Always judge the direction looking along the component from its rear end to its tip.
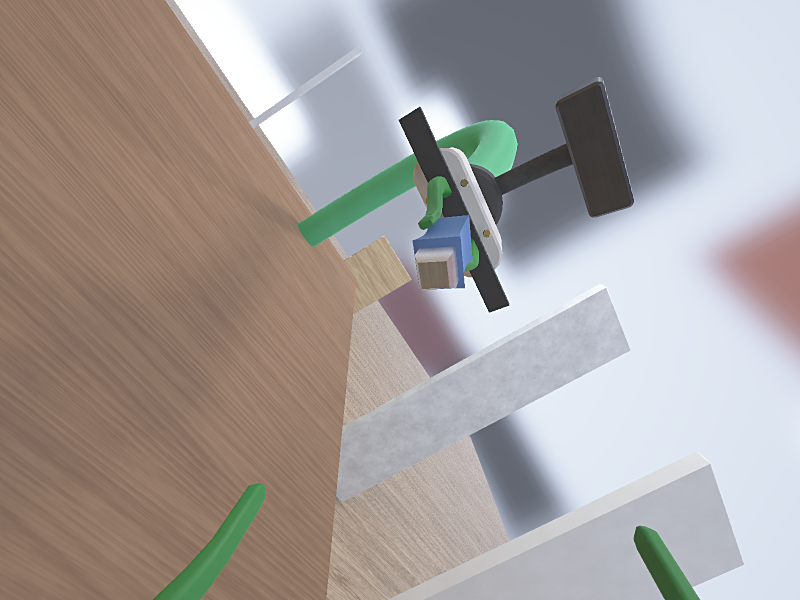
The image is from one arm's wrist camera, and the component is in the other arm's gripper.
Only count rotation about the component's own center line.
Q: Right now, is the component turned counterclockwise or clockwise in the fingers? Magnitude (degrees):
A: counterclockwise, 19.9°
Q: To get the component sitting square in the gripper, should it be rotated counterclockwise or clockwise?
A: clockwise
